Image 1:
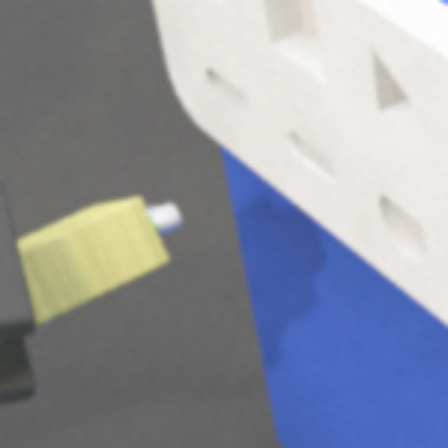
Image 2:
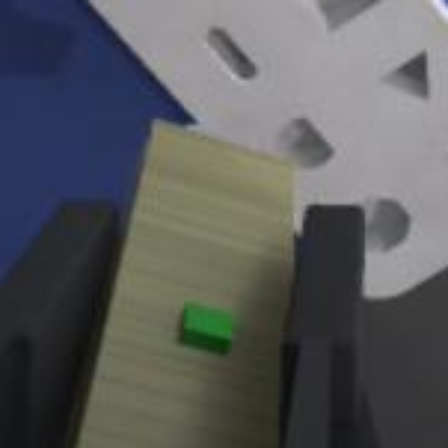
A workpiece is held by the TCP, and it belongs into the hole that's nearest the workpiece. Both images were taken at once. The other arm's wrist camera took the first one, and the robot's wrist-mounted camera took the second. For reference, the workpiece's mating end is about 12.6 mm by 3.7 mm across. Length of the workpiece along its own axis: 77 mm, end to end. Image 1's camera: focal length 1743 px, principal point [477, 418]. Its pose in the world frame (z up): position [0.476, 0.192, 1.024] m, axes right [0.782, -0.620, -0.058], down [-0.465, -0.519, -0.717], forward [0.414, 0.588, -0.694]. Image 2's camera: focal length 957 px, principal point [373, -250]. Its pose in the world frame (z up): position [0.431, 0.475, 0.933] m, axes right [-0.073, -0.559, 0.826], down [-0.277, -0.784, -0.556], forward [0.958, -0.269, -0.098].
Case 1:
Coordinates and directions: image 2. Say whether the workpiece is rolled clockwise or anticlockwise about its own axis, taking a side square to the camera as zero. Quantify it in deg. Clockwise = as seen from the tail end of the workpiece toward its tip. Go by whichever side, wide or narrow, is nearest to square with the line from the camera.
14° clockwise

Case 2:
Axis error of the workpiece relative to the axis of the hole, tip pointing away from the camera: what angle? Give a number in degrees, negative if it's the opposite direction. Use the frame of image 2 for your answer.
1

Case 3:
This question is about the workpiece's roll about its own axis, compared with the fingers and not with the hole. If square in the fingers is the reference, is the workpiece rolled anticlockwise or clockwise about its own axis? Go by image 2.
clockwise

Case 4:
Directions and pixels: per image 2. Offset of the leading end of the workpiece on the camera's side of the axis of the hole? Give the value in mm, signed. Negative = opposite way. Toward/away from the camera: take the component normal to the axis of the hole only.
2

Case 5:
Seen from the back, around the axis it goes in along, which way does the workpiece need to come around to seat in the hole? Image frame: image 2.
Clockwise

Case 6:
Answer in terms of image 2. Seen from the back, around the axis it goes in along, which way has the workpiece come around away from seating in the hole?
Counterclockwise

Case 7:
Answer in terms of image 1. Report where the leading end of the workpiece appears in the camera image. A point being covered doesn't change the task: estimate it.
[165, 216]

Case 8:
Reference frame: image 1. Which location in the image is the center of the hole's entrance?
[311, 156]

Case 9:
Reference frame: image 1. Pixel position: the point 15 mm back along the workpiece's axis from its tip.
[80, 256]

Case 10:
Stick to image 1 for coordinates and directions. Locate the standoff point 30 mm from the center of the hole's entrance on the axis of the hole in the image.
[151, 234]

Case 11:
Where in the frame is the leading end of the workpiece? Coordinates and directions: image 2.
[217, 141]

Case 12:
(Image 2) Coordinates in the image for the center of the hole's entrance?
[229, 55]

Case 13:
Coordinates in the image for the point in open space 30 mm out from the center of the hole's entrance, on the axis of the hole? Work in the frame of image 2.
[216, 165]

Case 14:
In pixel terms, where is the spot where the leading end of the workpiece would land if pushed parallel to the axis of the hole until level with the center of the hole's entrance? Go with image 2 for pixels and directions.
[229, 47]

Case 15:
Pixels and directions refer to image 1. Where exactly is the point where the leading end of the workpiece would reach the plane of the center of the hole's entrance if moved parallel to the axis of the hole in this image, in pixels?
[306, 148]

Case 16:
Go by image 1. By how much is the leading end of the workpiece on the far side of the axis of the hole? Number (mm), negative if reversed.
1
